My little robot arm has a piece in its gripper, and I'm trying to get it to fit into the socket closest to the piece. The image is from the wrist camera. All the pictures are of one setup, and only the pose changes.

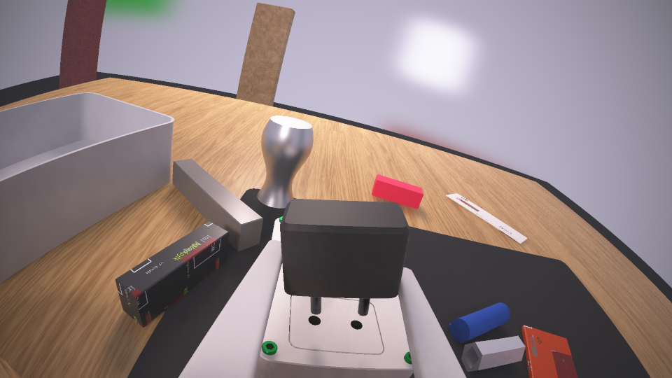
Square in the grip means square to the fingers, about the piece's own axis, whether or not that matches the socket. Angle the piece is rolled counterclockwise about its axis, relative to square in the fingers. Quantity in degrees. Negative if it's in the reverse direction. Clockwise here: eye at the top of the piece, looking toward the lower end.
0
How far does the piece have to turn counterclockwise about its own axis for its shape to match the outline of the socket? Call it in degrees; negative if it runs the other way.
5
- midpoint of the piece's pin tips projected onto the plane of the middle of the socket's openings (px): [332, 329]
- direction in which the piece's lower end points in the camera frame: [-0.04, 0.92, 0.39]
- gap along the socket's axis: 11.1 mm

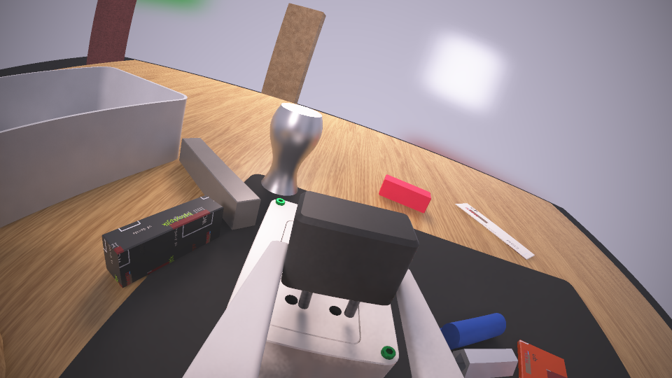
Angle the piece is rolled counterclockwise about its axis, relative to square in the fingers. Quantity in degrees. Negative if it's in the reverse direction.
0
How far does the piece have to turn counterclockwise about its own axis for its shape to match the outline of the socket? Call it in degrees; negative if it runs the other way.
0
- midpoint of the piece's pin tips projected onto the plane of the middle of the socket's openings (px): [324, 314]
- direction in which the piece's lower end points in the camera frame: [-0.26, 0.88, 0.39]
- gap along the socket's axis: 2.2 mm
